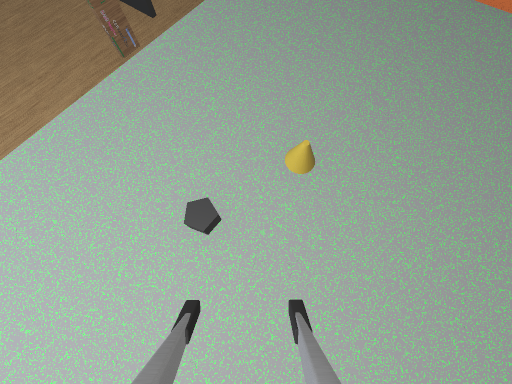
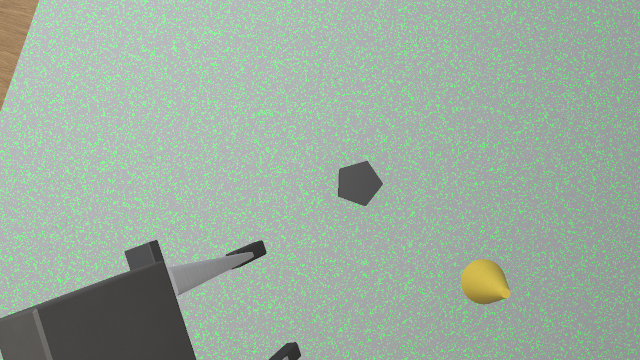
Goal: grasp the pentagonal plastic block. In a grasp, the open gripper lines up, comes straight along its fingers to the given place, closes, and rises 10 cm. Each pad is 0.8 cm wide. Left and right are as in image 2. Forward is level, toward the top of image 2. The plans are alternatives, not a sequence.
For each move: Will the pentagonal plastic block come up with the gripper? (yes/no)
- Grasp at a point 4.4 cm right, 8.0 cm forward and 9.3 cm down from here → no
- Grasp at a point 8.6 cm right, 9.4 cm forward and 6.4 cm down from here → no
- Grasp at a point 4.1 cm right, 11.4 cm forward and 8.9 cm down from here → no
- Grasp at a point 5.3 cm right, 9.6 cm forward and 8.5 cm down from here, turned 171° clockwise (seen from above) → no
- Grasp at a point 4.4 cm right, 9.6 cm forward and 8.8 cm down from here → no
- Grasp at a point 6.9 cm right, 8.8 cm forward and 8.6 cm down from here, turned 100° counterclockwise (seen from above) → yes
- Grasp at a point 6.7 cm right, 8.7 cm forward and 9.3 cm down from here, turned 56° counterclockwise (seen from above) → yes
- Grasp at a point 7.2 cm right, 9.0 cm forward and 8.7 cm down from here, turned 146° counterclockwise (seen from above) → yes
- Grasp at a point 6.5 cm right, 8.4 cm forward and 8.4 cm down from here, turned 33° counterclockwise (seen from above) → yes
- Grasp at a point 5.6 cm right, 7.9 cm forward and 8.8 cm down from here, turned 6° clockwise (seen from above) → yes
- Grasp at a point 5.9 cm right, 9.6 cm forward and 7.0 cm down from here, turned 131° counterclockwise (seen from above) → no
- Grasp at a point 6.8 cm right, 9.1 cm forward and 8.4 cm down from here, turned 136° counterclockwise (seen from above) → yes
